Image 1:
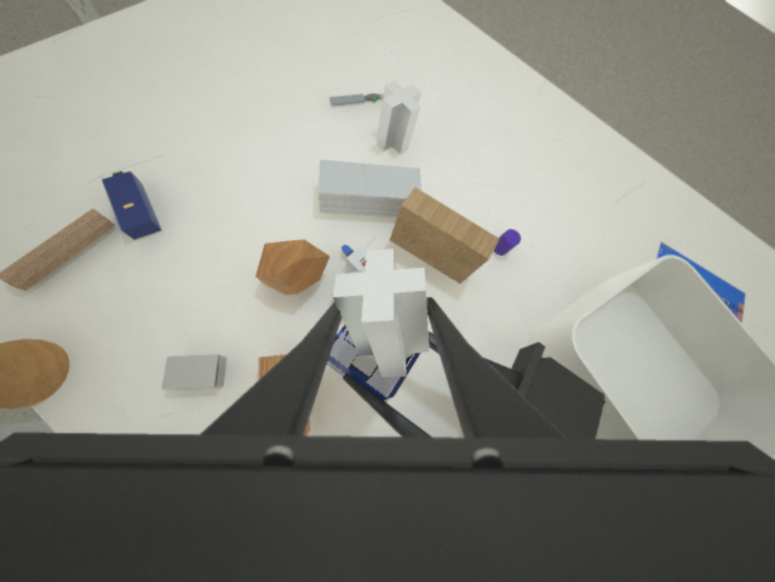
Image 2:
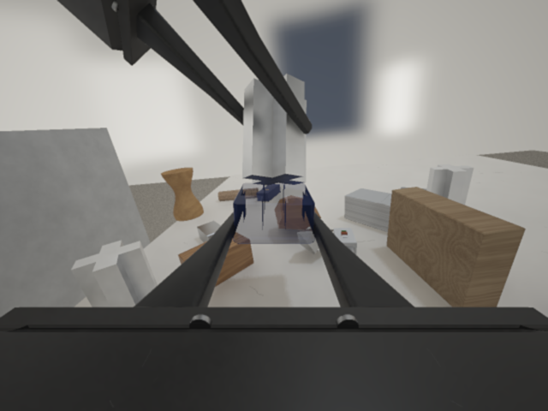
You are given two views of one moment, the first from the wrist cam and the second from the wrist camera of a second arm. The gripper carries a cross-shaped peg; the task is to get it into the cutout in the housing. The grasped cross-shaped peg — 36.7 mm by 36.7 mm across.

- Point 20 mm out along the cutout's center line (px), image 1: (388, 332)
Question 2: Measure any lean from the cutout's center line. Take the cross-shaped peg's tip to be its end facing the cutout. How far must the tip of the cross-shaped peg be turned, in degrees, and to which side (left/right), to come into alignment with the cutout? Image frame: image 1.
19.9 degrees, left
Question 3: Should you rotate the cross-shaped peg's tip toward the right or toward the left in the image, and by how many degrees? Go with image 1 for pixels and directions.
Toward the left, 19.9°
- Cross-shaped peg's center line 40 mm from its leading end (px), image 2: (276, 114)
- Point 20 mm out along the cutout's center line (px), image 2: (273, 159)
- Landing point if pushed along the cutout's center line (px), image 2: (275, 194)
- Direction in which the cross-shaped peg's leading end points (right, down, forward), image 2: [-0.01, 1.00, -0.07]
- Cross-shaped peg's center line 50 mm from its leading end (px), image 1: (379, 285)
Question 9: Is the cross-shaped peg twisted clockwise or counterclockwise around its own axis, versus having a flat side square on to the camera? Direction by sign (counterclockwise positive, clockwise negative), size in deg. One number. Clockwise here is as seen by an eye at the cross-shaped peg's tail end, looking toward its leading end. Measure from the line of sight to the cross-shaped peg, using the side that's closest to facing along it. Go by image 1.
-12.3
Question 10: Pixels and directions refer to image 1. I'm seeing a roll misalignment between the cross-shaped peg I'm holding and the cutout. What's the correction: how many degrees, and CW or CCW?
32.7° CW
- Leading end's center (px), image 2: (275, 180)
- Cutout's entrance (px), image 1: (380, 342)
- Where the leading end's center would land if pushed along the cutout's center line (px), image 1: (390, 347)
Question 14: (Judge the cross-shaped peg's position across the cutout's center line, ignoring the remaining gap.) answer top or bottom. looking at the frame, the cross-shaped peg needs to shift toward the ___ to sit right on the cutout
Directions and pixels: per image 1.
top
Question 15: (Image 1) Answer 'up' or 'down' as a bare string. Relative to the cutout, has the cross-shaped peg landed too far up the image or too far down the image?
down
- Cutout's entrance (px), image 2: (273, 191)
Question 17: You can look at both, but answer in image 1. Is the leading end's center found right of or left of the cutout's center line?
Right
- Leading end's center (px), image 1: (394, 343)
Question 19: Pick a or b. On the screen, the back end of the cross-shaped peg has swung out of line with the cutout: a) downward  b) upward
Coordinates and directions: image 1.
b
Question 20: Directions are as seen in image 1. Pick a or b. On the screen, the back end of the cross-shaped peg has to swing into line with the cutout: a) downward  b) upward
a
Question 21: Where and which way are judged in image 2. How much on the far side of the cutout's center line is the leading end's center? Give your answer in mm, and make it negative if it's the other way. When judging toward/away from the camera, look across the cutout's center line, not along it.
-6
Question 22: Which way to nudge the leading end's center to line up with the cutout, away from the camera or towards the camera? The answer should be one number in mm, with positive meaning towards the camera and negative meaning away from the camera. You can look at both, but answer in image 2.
-6
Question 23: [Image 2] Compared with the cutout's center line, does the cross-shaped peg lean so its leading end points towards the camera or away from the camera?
Towards
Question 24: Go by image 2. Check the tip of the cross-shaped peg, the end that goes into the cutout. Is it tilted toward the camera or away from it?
Toward the camera
